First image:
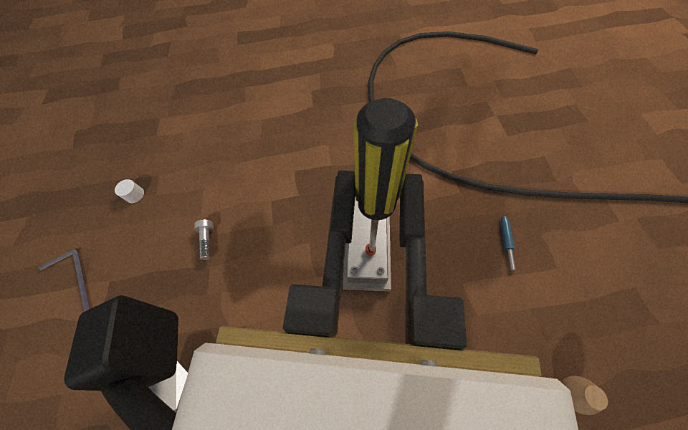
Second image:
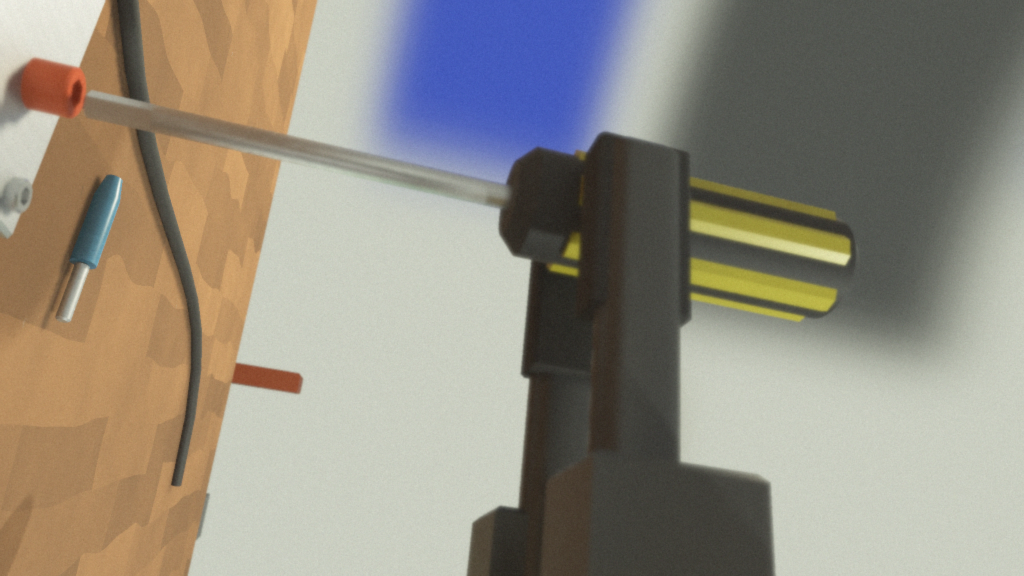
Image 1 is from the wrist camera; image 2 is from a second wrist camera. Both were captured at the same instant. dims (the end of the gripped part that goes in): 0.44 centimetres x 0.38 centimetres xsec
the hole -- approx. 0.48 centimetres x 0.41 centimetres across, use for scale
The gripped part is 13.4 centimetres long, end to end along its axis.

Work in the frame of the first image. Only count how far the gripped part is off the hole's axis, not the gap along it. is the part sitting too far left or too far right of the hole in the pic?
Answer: too far right
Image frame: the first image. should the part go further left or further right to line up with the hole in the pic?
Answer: further left
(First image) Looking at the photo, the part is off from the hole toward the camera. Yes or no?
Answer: Yes
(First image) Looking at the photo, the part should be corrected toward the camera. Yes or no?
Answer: No
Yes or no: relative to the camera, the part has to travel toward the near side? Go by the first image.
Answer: No
